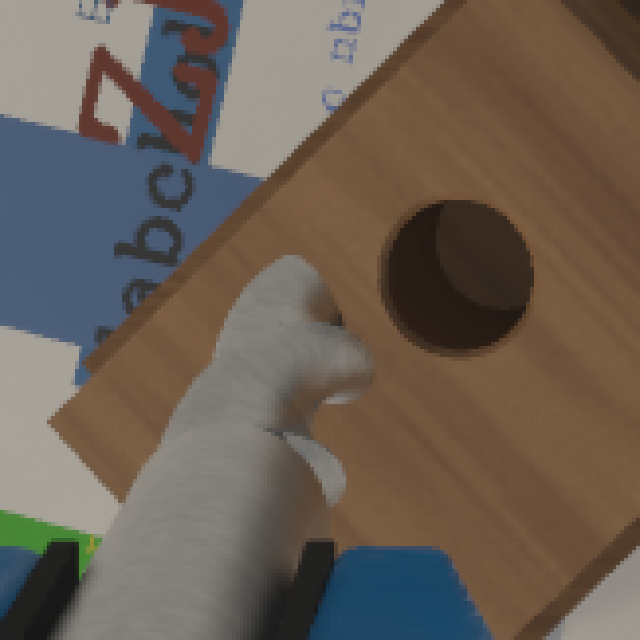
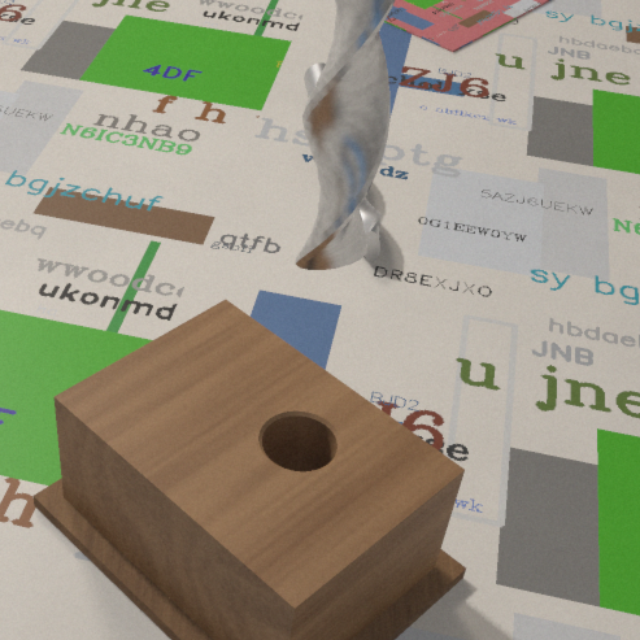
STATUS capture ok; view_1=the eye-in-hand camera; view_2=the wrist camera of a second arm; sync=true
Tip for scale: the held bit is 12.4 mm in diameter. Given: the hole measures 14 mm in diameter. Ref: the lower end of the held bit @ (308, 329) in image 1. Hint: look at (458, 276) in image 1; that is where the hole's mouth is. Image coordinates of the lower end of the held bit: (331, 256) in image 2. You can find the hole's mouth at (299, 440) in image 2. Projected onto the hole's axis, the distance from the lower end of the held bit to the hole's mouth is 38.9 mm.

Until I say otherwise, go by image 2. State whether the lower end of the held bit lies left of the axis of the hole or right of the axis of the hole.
right
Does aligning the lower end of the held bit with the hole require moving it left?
yes
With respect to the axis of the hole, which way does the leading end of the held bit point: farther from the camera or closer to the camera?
farther
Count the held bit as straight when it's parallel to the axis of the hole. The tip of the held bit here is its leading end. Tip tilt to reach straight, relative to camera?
9° toward the camera.
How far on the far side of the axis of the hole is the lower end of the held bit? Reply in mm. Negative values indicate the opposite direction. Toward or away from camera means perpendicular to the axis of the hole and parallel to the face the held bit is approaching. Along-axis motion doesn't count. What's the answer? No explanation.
4.8
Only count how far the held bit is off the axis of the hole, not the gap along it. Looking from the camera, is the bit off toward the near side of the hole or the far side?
Far side
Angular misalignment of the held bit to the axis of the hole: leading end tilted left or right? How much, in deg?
right, 1°
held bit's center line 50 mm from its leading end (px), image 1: (236, 503)
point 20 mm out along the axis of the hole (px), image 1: (414, 311)
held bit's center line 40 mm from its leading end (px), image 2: (354, 42)
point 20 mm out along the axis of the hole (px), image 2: (311, 361)
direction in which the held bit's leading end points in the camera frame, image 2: [-0.01, 0.60, 0.80]
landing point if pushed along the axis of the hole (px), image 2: (307, 422)
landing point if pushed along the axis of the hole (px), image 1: (408, 258)
